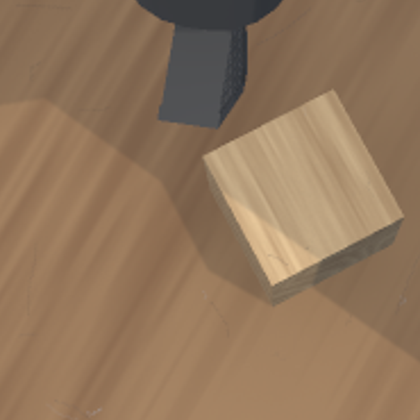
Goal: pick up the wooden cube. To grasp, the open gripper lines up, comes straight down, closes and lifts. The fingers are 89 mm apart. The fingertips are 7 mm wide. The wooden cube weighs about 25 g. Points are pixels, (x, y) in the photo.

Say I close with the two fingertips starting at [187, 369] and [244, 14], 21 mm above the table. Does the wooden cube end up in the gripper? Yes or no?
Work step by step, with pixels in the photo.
Way in: clear.
The fingers overlap it by 14 mm from their tips.
They meet a corner or a slope.
That's too steep for friction to hold.
Answer: No
